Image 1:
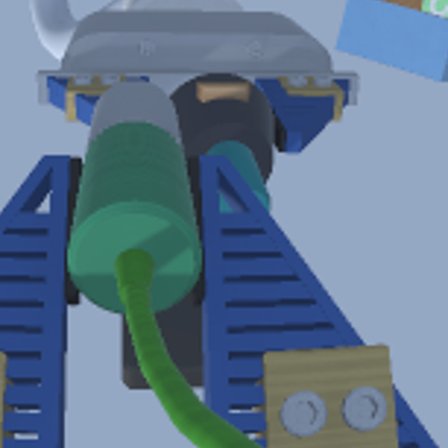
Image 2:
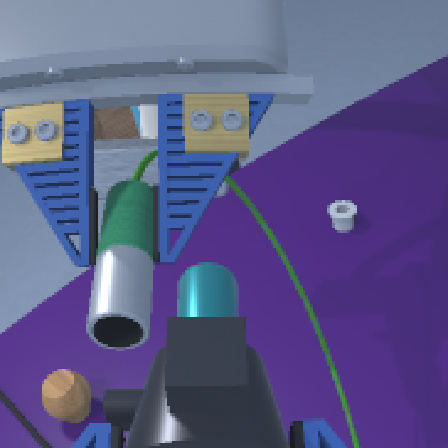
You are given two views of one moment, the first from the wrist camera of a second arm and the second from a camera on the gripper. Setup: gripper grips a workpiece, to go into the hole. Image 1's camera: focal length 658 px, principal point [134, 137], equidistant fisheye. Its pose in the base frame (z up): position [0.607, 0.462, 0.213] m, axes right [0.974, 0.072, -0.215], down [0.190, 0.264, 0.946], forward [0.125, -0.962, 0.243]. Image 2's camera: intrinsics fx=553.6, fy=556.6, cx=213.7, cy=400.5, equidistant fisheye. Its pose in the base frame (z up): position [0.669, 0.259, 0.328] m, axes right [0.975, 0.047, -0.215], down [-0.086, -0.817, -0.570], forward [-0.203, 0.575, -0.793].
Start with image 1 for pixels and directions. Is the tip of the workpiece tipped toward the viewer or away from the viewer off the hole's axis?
Away
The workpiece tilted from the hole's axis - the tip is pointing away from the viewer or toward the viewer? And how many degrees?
4 degrees away
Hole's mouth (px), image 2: [117, 332]
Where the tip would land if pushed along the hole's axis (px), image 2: [207, 272]
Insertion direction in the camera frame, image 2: [-0.02, -0.87, 0.50]
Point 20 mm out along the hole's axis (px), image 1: [134, 89]
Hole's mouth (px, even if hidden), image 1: [134, 119]
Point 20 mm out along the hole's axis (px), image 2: [111, 405]
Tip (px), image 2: [207, 279]
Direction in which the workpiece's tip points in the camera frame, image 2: [-0.01, -0.90, 0.44]
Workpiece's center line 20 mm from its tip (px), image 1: [229, 166]
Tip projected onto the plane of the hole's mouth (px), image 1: [245, 216]
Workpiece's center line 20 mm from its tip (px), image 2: [207, 362]
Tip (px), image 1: [243, 211]
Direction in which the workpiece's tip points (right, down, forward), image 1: [0.02, 0.41, -0.91]
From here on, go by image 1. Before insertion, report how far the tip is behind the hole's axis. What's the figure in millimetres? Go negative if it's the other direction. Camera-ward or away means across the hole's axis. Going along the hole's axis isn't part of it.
24.1
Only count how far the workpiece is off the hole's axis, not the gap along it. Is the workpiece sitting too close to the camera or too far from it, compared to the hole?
Too far
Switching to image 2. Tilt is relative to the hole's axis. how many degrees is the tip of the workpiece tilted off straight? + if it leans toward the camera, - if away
+4°
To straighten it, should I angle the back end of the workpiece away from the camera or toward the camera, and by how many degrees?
Toward the camera, 4 degrees
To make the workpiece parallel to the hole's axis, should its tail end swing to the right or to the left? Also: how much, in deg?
1 degree right
